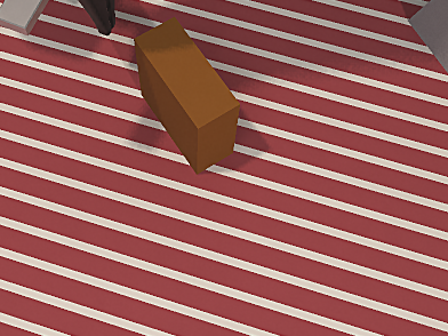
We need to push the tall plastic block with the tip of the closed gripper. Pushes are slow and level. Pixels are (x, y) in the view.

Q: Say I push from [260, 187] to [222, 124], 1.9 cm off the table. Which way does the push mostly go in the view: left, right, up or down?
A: up

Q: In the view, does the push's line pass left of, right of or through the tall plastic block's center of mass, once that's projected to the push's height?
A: Right of it

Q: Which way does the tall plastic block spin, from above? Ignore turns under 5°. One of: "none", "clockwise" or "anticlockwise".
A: anticlockwise
